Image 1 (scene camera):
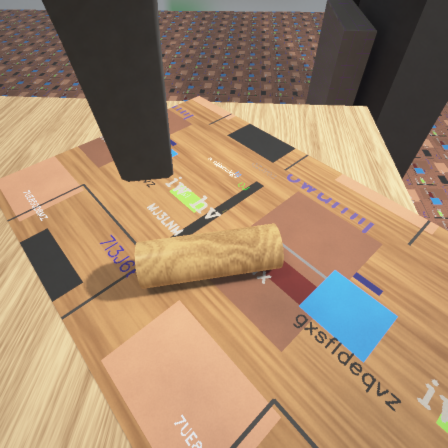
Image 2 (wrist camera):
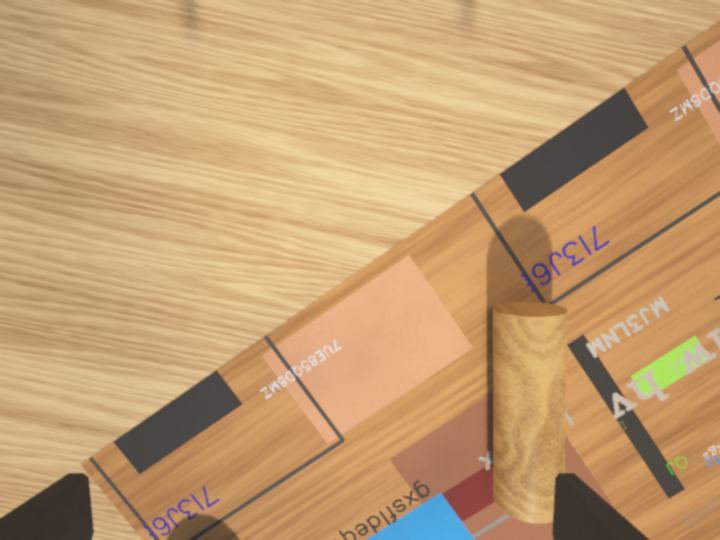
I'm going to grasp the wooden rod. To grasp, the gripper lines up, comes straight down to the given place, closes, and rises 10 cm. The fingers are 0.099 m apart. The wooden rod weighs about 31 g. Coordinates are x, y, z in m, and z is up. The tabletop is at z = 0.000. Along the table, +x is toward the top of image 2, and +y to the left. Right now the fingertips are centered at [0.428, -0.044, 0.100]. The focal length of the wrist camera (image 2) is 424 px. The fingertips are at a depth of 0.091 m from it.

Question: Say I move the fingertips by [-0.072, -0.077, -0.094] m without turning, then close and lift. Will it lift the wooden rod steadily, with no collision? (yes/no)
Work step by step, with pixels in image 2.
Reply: Open fingertips: [404, 512] and [624, 513]
Their height above the table: 0.006 m
Way in: clear.
Between the pads: nothing. They close 0.003 m to the side of it.
Answer: no
